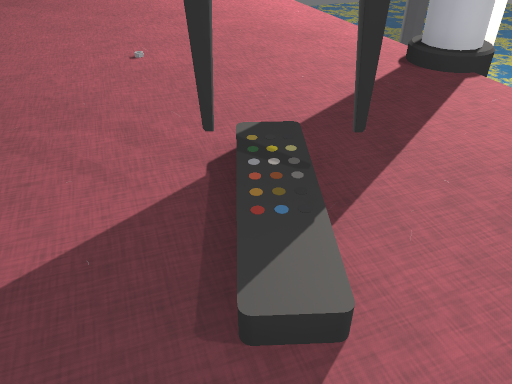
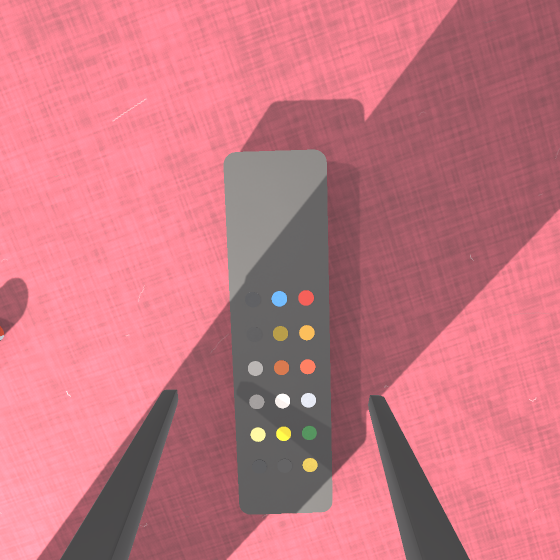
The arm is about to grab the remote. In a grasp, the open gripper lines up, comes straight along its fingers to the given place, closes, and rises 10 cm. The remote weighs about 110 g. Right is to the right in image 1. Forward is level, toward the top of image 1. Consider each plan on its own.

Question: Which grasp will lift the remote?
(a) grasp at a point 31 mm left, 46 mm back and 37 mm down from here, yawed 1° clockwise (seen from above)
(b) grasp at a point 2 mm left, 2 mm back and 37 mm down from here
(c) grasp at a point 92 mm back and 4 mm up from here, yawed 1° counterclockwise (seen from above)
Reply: (b)

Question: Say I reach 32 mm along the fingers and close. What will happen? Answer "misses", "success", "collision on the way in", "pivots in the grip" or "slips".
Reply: success

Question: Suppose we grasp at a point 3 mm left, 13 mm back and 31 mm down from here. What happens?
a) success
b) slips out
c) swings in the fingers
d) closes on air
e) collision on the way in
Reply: a

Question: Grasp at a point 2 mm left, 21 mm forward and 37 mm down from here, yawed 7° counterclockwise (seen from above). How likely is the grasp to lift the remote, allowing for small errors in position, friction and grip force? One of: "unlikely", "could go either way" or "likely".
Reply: likely

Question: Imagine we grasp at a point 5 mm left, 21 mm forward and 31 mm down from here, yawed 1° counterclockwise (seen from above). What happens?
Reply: It's held firmly, and lifts cleanly.

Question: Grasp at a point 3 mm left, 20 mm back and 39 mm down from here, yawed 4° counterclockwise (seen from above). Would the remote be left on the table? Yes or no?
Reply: No
